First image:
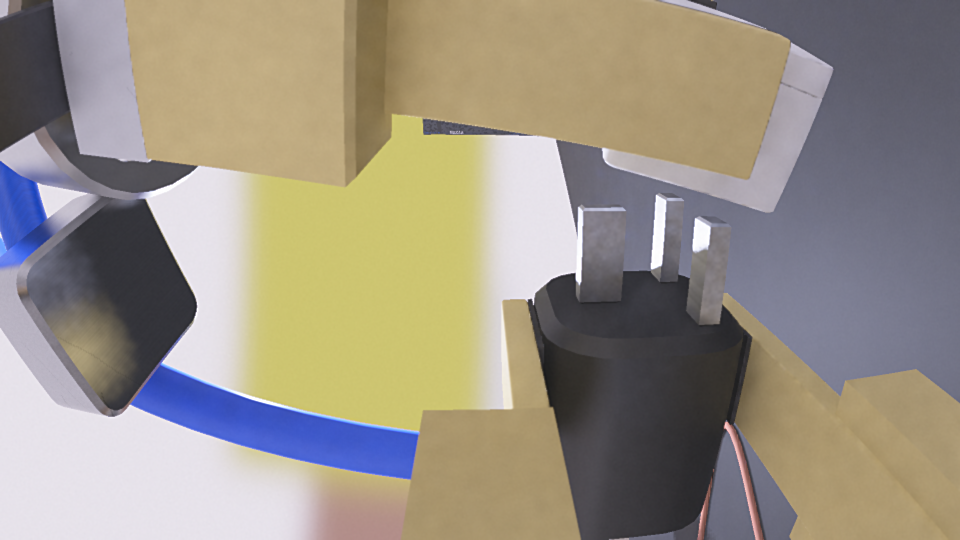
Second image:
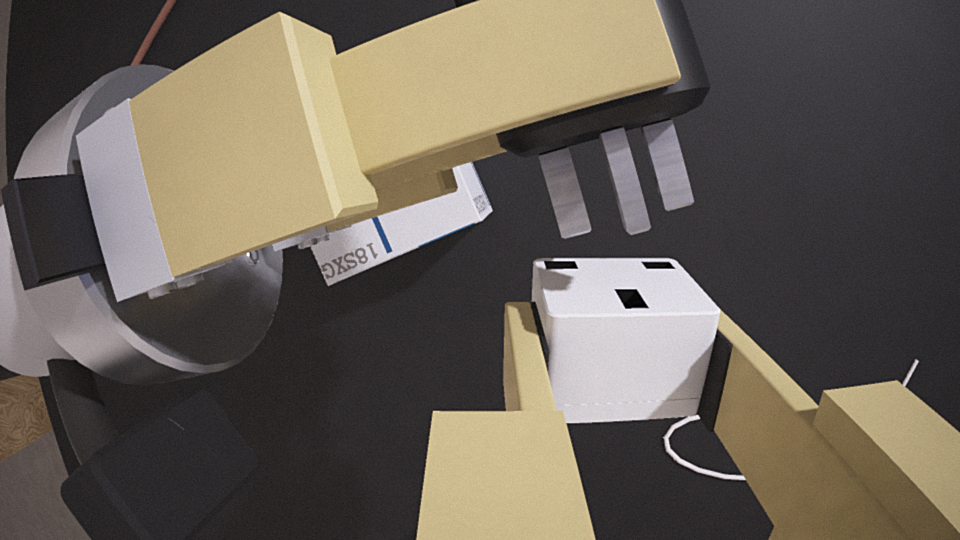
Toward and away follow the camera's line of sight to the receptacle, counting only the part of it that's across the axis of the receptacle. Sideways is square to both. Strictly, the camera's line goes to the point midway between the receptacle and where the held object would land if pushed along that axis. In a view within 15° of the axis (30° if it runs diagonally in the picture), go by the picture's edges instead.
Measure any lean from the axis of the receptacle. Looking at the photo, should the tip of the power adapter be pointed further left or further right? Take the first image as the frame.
It should be pointed further right.
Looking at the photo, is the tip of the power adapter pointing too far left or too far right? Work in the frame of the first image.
It's pointing too far left.
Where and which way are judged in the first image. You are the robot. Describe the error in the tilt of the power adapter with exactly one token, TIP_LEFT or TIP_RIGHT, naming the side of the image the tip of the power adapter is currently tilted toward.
TIP_LEFT
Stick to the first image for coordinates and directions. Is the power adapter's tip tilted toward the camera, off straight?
No.
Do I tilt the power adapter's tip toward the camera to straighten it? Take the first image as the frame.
Yes.
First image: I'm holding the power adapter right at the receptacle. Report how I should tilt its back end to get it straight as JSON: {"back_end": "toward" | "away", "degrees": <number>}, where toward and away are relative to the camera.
{"back_end": "away", "degrees": 13}
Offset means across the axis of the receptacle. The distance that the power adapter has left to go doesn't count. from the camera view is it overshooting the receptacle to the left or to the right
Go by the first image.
to the left
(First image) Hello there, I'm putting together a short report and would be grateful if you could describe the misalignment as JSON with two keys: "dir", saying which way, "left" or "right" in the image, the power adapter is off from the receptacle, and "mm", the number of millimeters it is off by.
{"dir": "left", "mm": 2.4}
